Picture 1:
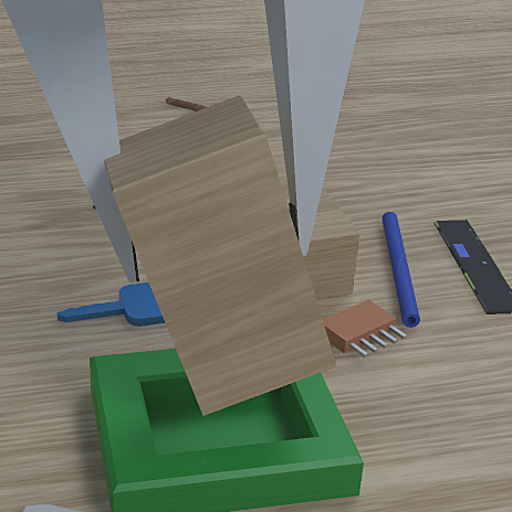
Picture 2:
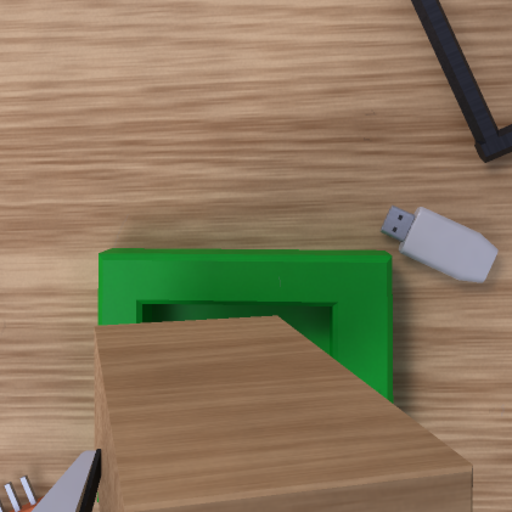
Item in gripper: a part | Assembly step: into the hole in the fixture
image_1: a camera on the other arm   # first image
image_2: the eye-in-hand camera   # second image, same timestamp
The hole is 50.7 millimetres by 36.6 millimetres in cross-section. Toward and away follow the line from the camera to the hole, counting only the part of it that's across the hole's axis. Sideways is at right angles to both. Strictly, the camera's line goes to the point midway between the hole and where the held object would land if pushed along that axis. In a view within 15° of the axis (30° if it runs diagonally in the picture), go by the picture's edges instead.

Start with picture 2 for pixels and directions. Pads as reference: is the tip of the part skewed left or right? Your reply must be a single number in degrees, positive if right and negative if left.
-14
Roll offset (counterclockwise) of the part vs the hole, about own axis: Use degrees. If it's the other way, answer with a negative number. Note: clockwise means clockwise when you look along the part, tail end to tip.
0
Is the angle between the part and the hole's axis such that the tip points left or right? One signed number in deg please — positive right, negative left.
-18
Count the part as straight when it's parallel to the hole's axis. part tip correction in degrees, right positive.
18
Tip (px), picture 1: [258, 364]
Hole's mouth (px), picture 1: [224, 405]
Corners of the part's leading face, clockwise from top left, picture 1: [188, 361], [308, 316], [335, 367], [204, 415]
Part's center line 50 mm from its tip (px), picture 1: [213, 238]
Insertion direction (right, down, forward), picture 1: [-0.01, 0.86, 0.51]
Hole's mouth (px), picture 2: [235, 375]
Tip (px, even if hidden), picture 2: [188, 382]
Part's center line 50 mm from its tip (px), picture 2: [240, 479]
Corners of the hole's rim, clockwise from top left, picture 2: [141, 304], [332, 307], [333, 449], [140, 443]
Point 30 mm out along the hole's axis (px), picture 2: [225, 414]
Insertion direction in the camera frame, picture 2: [0.08, 0.03, 1.00]
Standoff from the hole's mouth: 19 mm
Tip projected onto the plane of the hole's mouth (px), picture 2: [198, 361]
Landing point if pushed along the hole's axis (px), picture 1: [255, 409]
